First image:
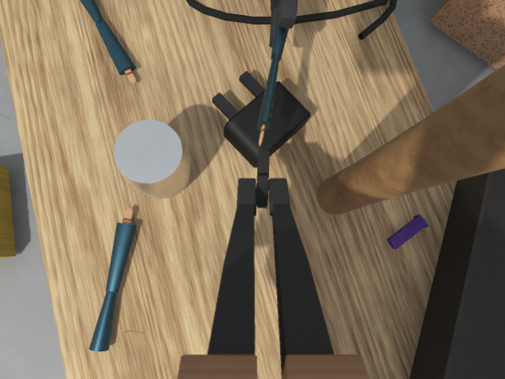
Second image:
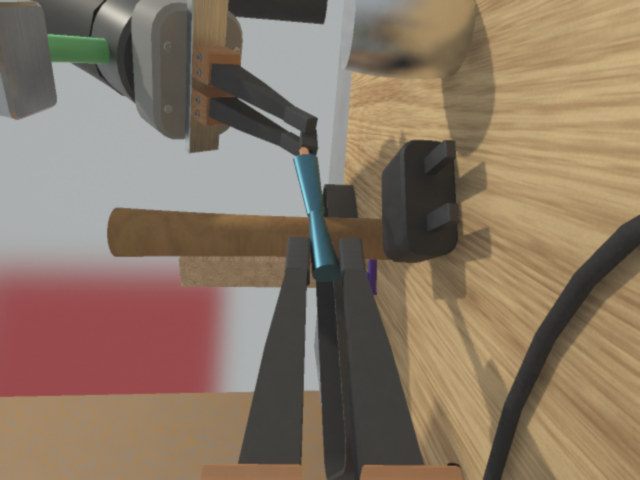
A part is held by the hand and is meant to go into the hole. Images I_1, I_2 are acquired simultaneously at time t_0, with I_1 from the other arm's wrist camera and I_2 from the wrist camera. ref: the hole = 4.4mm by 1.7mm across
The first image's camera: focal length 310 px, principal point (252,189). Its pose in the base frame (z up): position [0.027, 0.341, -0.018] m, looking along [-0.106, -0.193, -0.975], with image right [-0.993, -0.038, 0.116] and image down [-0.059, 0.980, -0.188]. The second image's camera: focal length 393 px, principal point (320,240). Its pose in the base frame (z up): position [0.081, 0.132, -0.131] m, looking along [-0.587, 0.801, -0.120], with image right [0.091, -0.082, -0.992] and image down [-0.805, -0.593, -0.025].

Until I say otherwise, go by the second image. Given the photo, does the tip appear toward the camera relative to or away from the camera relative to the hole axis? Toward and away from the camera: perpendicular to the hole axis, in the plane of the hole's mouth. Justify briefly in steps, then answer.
The second image: tip at (303,148), hole at (308,151)
The first image: tip at (259,145), hole at (263,152)
Let g be the gap along the axis, d the offset away from the second image's camera, and s the offset to the right in the second image
s ≈ -2.4 mm
In the second image it looks -1.4 mm out along the axis: 0.4 g + 0.92 d + 0.01 s = -1.4
In the first image it looks 3.1 mm out along the axis: 0.96 g - 0.06 d - 0.26 s = 3.1
Solving: g = 2.4 mm, d = -2.5 mm
=> Toward
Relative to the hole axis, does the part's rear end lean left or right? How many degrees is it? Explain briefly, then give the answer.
Tip at (303,148)
50 mm back along its center line: (317,224)
If it were straight, that would be at (303,207)
The difference has a component of 13.7 px right
At about 2.88 px/mm, that's 13.7 / 2.88 = 4.8 mm
Its rear end leans asin(4.8 / 50) = 6° that way, so its tip points left
=> Right, 6 degrees
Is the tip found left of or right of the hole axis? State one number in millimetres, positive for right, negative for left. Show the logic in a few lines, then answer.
Tip at (303,148), hole at (308,151)
Gap along the axis ≈ 2.4 mm
Pushed straight in, it lands at (303,146)
Its miss has a component of 5.3 px left
Scale that way ≈ 2.22 px/mm
Offset = 5.3 / 2.22 = 2.4 mm
=> -2.4
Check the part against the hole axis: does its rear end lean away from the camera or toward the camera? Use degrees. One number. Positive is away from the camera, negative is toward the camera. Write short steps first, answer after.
If it were straight, the part would be seen about 23° from end-on
It's seen about 32° from end-on
Its rear end leans 32 - 23 = 9° away from the camera, so its tip points toward the camera
=> +9
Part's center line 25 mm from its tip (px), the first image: (269,94)
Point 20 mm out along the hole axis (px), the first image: (265,108)
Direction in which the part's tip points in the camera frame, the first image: [-0.18, 0.95, -0.27]
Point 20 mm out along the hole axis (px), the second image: (309,171)
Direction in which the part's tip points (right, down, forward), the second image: [-0.13, -0.70, 0.70]
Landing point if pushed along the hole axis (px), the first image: (259,150)
